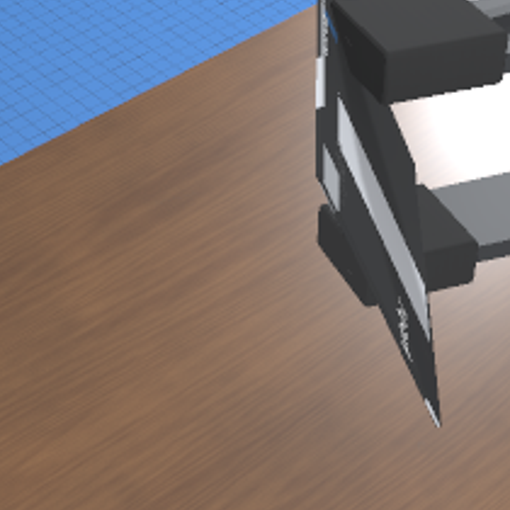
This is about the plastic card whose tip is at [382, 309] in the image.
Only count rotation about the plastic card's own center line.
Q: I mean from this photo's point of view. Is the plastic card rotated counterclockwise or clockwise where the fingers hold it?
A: Counterclockwise

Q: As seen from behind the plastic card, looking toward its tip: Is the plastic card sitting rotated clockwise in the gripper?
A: Yes

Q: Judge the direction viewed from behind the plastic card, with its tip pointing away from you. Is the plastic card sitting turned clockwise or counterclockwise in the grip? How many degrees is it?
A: 25° clockwise
